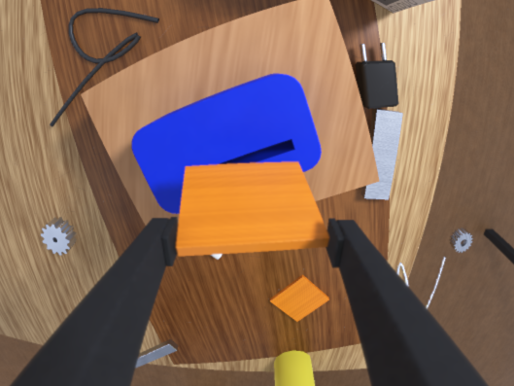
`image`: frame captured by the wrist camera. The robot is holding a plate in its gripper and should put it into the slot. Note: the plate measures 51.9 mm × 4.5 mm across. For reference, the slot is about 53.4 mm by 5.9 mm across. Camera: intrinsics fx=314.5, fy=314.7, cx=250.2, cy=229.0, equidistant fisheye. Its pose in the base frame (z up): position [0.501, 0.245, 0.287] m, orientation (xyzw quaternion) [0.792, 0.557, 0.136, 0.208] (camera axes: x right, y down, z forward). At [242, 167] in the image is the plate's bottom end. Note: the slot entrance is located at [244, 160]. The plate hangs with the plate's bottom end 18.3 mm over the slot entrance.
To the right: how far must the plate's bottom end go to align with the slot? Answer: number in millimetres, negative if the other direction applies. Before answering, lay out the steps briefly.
Leading end at [242, 167], slot at [244, 160]
Gap along the axis ≈ 18.3 mm
Pushed straight in, it lands at [243, 156]
Its miss has a component of 0.6 px to the left
Scale that way ≈ 1.95 px/mm
Offset = 0.6 / 1.95 = 0.3 mm
Answer: 0.3
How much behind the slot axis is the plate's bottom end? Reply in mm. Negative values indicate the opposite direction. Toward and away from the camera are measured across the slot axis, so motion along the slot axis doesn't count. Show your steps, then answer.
Leading end at [242, 167], slot at [244, 160]
Gap along the axis ≈ 18.3 mm
Pushed straight in, it lands at [243, 156]
Its miss has a component of 4.0 px toward the viewer
Scale that way ≈ 1.86 px/mm
Offset = 4.0 / 1.86 = 2.2 mm
Answer: -2.2
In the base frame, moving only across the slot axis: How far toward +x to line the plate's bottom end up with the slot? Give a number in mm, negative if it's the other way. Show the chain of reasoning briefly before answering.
Move to the right ≈ 0.3 mm, along [0.46, 0.89, 0.00]
Move away from the viewer ≈ 2.1 mm, along [0.89, -0.46, 0.00]
x: 0.3 × 0.46 + 2.1 × 0.89 = 2.0 mm
Answer: 2.0
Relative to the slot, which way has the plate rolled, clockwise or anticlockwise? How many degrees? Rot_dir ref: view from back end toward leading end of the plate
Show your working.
Across its leading end, its midline runs from [185, 170] to [297, 165]
Matched to the slot, that would run from [191, 186] to [296, 148]
So it's rolled about 20° clockwise
Answer: clockwise, 20 degrees
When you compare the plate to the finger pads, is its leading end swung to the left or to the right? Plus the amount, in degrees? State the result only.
left, 6 degrees
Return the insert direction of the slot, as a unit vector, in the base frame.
[0.00, 0.00, -1.00]
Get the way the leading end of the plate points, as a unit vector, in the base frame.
[-0.27, -0.02, -0.96]
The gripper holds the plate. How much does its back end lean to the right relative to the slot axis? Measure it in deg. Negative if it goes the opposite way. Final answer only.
8
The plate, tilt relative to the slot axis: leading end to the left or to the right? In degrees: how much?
left, 8 degrees
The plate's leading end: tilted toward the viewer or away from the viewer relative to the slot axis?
toward
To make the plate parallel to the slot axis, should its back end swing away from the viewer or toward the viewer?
toward
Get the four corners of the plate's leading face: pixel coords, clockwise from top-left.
[185, 166], [298, 161], [297, 169], [186, 174]
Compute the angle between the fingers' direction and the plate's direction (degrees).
15 degrees
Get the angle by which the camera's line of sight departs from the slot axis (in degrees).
16 degrees
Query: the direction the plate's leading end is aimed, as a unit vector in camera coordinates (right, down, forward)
[-0.10, -0.68, 0.73]
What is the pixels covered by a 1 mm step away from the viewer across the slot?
1.9
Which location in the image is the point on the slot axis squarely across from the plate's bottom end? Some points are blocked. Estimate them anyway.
[242, 171]
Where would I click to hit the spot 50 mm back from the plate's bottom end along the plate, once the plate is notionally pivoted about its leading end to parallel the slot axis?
[236, 215]
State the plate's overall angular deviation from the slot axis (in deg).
16 degrees
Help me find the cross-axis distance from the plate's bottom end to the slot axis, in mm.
2.1 mm
